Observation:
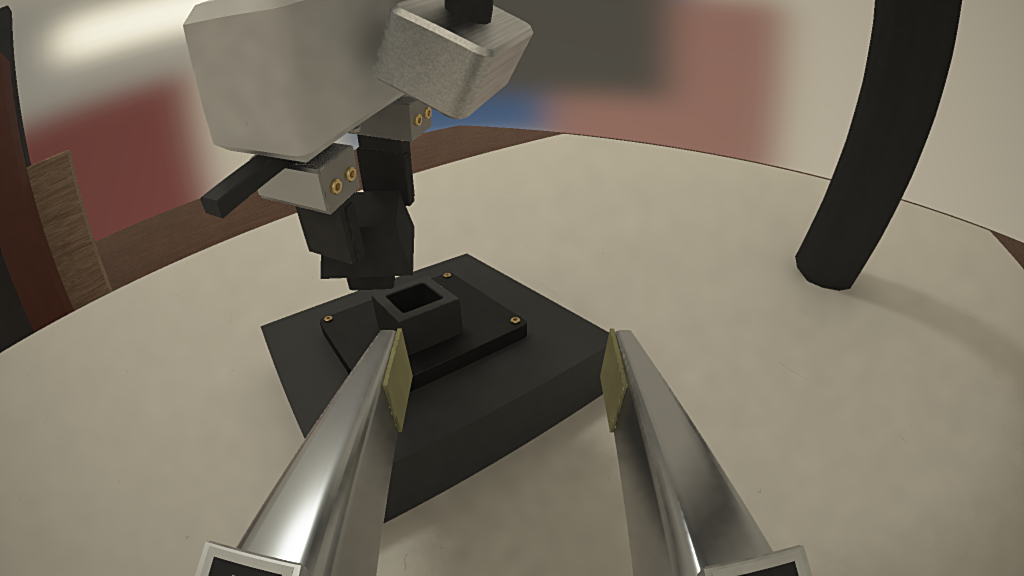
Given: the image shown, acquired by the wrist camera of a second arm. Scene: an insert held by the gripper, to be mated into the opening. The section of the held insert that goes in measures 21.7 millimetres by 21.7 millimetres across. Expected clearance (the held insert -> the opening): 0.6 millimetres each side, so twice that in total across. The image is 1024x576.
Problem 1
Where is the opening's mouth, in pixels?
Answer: (413, 296)

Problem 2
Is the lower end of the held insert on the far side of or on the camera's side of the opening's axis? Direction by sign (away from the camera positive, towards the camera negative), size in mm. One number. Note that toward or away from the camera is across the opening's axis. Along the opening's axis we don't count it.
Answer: -7.0

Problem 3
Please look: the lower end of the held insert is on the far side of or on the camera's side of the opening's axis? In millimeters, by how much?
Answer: Camera's side, 7.0 mm

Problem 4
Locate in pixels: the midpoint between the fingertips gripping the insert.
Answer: (364, 223)

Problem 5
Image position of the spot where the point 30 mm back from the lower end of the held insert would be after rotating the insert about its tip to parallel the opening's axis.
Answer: (362, 214)

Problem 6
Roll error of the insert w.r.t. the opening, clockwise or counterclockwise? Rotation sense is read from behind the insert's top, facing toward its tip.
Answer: Clockwise

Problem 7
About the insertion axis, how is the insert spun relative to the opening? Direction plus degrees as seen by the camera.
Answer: CW 30°

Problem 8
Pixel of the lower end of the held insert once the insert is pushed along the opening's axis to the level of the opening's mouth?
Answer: (380, 309)

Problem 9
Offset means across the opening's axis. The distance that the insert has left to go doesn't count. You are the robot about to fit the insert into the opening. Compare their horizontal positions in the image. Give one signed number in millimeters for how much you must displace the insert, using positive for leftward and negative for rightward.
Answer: -18.0 mm

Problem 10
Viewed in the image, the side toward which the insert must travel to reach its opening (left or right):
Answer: Right

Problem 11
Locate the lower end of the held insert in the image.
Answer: (373, 273)

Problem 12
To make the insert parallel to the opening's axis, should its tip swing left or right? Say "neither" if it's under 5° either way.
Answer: neither

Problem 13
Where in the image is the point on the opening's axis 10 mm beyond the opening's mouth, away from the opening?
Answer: (411, 279)

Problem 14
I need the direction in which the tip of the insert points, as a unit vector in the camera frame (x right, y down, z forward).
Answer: [-0.09, 0.66, 0.75]

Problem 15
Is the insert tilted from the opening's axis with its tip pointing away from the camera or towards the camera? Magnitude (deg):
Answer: Away, 21°

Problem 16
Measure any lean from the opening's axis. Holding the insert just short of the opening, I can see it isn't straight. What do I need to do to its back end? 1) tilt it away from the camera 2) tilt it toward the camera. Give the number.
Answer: 1

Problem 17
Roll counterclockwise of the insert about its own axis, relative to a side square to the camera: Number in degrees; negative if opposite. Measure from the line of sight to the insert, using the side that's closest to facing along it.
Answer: -13

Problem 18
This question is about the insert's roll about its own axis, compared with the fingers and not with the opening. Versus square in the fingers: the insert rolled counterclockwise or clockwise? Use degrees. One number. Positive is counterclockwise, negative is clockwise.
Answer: 27

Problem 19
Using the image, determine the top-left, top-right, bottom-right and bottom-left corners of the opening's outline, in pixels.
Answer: (385, 295), (422, 282), (443, 297), (403, 312)
